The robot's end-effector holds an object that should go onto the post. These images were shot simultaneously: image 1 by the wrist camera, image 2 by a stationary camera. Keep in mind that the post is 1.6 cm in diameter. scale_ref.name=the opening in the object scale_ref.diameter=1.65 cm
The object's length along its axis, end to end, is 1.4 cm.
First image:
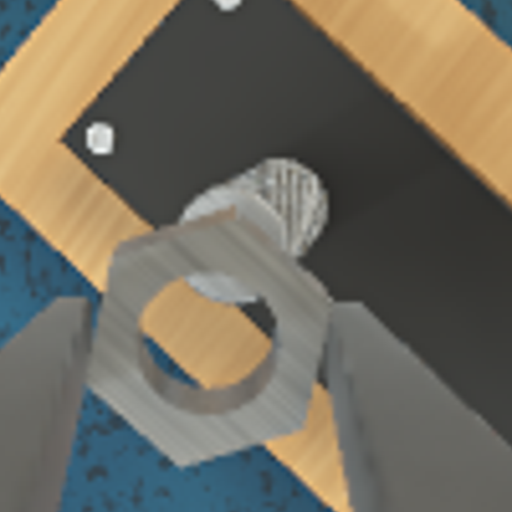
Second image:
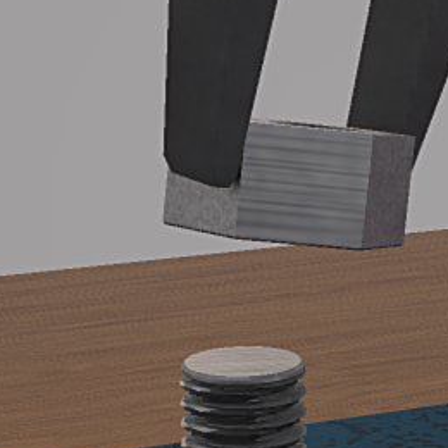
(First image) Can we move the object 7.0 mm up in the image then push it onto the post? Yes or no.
No. Swing the object's back end 9.9 deg left, pivoting on its leading end. Then make that move, and guide it straight on.
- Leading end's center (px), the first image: (208, 322)
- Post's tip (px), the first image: (229, 247)
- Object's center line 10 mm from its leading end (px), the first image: (207, 338)
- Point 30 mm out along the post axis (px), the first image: (186, 282)
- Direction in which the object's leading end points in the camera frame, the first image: [0.04, -0.18, 0.98]
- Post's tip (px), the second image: (242, 360)
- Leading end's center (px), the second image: (284, 235)
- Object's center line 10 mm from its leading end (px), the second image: (292, 153)
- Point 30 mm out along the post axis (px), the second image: (238, 123)
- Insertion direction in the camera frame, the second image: [0.00, 0.98, 0.20]
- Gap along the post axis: 16.8 mm
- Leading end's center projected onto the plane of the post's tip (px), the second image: (286, 369)
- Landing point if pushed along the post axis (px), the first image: (230, 299)
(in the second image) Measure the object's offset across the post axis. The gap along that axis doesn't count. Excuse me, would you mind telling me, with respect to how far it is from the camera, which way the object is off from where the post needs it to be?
Too near the camera
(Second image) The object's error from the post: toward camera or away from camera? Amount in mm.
Toward camera, 4.6 mm.
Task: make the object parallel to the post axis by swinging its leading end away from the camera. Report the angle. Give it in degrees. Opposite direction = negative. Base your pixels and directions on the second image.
7.2
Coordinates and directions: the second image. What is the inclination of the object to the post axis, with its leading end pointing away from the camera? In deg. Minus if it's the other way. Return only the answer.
-7.2
